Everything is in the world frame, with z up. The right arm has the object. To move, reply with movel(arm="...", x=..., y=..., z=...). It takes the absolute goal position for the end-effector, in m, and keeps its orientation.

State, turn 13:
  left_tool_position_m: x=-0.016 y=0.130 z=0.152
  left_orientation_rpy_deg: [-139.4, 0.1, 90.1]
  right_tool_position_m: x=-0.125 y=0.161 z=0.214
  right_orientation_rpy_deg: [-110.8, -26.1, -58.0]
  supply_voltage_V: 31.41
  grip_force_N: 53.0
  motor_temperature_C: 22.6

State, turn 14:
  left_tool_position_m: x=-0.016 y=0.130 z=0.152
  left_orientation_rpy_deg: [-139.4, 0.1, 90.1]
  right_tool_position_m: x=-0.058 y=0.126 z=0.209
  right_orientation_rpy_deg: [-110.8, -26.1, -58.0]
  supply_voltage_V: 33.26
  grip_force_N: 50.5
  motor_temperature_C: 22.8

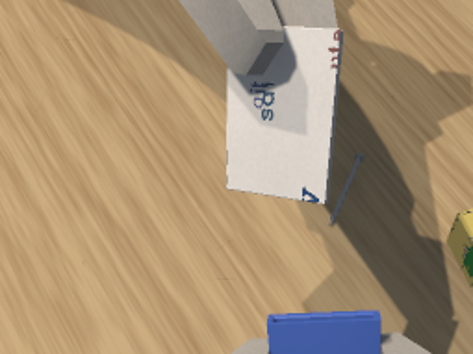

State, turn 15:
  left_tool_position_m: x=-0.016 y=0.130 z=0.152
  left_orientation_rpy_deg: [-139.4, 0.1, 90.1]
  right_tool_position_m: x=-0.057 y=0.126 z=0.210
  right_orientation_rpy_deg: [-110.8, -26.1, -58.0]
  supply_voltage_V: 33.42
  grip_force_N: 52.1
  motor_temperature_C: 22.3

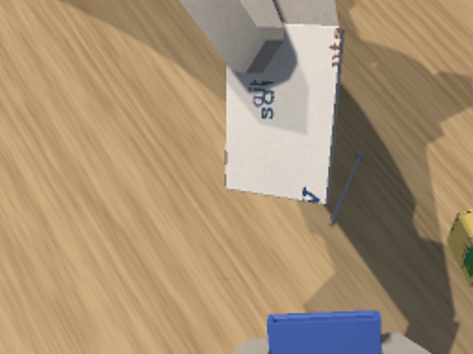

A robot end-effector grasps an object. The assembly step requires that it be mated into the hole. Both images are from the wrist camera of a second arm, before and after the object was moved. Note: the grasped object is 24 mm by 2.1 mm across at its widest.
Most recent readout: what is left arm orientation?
[-139.4, 0.1, 90.1]
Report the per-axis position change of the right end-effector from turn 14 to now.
x=0.001 y=0.000 z=0.001
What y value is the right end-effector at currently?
0.126
